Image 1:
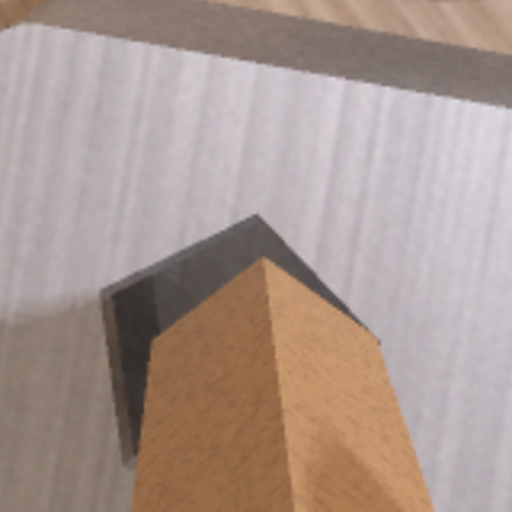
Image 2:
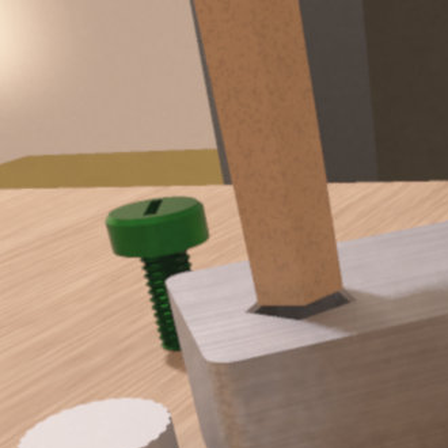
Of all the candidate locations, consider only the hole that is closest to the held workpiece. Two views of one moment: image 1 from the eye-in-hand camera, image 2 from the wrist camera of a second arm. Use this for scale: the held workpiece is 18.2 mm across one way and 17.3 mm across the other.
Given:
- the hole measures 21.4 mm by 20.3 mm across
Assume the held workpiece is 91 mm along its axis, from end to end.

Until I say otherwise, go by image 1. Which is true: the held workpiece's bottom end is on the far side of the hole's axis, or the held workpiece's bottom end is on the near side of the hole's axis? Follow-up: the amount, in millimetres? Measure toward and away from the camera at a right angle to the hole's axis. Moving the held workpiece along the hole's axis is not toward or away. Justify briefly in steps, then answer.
Image 1: tip at (264, 375), hole at (231, 363)
Image 2: tip at (299, 293), hole at (301, 300)
Let g be the gap along the axis, d the offset away from image 1's camera, and s the offset to the right in image 1
s ≈ 2.8 mm
In image 1 it looks 0.6 mm out along the axis: 0.28 g + 0.96 d - 0.03 s = 0.6
In image 2 it looks 1.5 mm out along the axis: 0.95 g + 0.09 d + 0.29 s = 1.5
Solving: g = 0.7 mm, d = 0.5 mm
So: far side, 0.5 mm

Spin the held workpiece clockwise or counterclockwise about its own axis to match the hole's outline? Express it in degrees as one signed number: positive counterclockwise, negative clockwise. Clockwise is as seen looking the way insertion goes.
-11

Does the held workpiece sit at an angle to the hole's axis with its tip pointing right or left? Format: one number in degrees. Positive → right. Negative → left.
-3

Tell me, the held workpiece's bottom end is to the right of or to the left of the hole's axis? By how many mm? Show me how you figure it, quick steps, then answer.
Tip at (264, 375), hole at (231, 363)
Gap along the axis ≈ 0.7 mm
Pushed straight in, it lands at (264, 373)
Its miss has a component of 34.2 px right
Scale that way ≈ 12.25 px/mm
Offset = 34.2 / 12.25 = 2.8 mm
So: right, 2.8 mm
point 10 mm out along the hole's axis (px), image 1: (226, 401)
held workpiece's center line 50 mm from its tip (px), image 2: (249, 22)
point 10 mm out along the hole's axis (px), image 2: (294, 252)
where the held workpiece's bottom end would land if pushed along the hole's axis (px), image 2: (299, 296)
